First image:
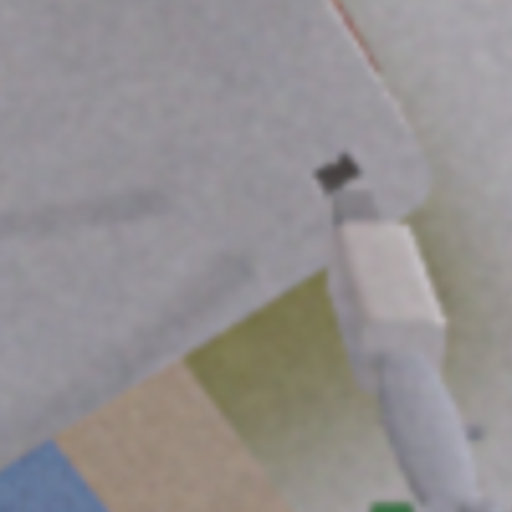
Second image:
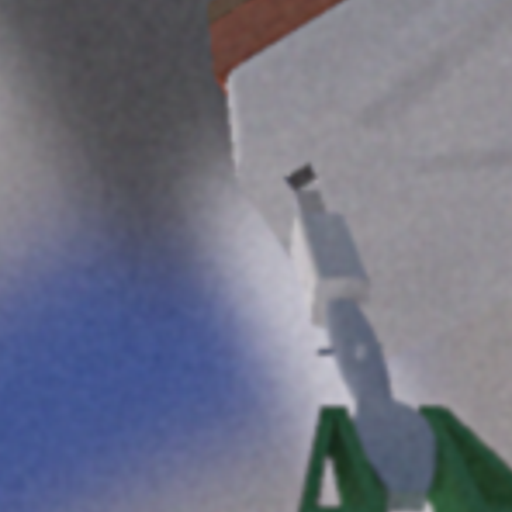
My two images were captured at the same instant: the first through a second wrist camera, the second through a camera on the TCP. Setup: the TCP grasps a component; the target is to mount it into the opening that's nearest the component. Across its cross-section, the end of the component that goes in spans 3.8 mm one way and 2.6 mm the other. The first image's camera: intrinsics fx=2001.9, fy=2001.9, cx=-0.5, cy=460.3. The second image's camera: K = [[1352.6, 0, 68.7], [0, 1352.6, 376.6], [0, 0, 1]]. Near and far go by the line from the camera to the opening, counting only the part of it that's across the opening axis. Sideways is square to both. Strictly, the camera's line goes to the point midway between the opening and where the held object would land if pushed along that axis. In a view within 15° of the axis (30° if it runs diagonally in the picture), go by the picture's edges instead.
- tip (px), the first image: (349,200)
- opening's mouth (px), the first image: (336,174)
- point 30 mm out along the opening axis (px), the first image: (400,304)
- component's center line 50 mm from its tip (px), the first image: (438,470)
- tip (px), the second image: (305,198)
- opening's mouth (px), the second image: (301,178)
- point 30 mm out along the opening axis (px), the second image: (320,276)
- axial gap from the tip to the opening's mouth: 7 mm
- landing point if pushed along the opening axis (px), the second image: (301,178)
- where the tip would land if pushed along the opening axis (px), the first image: (336,174)
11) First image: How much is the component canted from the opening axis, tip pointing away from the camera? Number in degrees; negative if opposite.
0
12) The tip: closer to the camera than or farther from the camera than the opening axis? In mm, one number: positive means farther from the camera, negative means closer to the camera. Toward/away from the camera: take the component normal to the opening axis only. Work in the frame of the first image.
0
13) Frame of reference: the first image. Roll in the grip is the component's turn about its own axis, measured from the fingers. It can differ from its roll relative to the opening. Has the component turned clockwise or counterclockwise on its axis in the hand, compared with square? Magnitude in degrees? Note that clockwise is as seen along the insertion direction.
Unclear from this view: somewhere between 18° clockwise and 19° counterclockwise. I'd look again from closer, or from another side.
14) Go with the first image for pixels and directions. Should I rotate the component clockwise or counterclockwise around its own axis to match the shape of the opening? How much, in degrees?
Can't tell exactly from this view: somewhere between 28° counterclockwise and 65° counterclockwise. I'd look again from closer, or from another side.
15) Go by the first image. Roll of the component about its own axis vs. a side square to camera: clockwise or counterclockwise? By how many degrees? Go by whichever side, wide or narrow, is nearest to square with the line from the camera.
Can't tell exactly from this view: probably between 46° clockwise and 9° clockwise. I'd look again from closer, or from another side.
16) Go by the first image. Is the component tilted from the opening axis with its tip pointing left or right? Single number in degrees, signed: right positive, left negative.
3
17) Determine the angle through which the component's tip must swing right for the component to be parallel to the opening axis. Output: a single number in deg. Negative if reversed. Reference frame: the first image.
-3
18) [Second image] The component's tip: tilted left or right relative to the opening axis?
left
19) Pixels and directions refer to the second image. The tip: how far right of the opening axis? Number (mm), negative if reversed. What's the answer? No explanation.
0
